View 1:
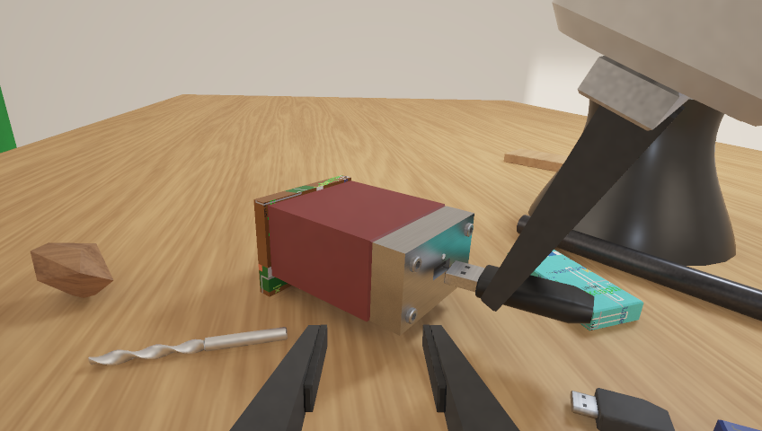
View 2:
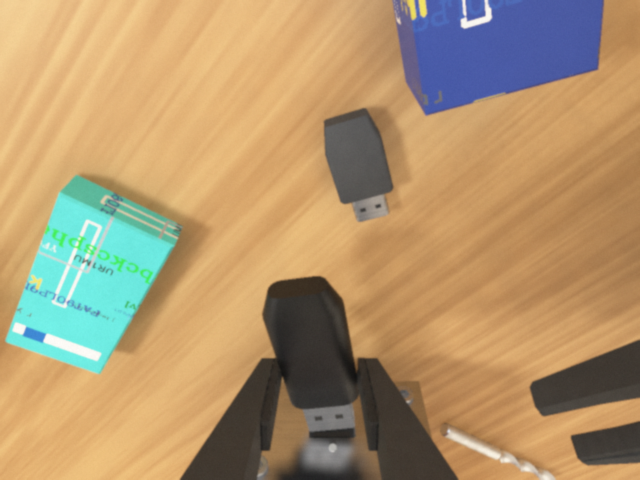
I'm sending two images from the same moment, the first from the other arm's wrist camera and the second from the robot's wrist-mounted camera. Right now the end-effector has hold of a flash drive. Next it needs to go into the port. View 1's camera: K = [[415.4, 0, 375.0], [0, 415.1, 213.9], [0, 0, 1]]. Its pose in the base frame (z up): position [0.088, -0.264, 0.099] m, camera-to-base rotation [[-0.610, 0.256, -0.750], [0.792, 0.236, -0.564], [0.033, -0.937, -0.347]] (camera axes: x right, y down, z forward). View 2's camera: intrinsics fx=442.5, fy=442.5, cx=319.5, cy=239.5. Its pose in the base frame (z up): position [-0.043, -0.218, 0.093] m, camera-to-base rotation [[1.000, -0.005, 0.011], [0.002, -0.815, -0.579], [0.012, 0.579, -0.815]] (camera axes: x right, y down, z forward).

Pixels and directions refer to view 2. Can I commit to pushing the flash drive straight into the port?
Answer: Not yet. Swing the flash drive's tail end 9° right, pivoting on its tip. Then guide it straight in.

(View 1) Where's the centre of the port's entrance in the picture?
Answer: (441, 268)

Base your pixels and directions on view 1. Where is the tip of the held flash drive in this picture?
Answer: (449, 271)

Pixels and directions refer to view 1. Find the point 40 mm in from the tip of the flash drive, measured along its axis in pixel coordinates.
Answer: (565, 302)

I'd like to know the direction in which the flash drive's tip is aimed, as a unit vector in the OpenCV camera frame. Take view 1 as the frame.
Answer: [-0.88, -0.20, 0.43]

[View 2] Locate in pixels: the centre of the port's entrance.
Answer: (332, 429)

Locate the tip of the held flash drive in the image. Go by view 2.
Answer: (331, 422)

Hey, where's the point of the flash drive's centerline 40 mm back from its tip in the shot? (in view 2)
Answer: (304, 314)

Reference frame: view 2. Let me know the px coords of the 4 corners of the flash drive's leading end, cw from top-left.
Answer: (309, 416), (354, 412), (355, 428), (309, 432)

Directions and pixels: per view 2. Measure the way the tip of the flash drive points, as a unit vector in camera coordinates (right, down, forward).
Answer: [0.16, 0.81, 0.57]

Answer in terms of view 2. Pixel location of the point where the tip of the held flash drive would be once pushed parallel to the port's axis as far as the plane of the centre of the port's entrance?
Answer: (331, 429)

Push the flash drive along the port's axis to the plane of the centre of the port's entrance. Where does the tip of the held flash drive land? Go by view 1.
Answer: (441, 268)
